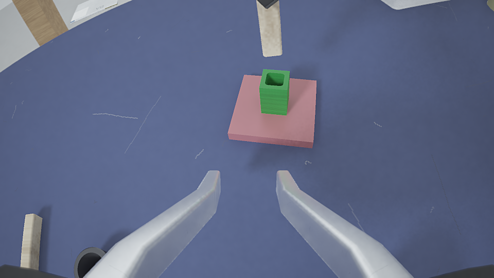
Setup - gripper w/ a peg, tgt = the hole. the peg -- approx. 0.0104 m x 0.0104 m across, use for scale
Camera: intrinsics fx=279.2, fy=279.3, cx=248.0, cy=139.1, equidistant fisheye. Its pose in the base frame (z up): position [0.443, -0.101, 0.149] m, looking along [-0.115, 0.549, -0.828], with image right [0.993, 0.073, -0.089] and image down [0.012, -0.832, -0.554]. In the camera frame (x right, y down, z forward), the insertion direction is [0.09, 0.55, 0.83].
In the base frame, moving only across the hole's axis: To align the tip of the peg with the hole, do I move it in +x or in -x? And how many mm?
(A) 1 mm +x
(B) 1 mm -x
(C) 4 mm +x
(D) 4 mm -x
A
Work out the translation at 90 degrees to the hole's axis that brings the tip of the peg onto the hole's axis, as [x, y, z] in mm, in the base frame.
[1.1, -0.6, 0.0]
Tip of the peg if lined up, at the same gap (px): (274, 50)
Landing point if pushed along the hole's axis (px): (273, 78)
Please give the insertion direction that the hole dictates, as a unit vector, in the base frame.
[0.00, 0.00, -1.00]
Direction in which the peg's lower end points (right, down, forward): [0.13, 0.56, 0.82]
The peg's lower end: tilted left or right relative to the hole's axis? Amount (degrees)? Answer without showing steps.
Right, 2 degrees
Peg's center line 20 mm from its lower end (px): (269, 19)
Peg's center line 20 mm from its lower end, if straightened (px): (270, 19)
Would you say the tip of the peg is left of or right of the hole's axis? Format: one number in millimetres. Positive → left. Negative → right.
1
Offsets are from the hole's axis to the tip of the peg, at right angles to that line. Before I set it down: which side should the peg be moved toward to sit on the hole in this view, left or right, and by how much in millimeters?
Right, 1 millimeter
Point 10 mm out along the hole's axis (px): (274, 66)
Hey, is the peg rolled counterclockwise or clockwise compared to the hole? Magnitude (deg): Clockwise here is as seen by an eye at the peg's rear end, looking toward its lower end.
Counterclockwise, 14 degrees
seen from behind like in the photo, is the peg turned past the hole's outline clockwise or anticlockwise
anticlockwise
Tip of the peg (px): (272, 50)
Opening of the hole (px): (274, 79)
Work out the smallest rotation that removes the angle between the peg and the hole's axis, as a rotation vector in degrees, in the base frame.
[0, 2, 0]
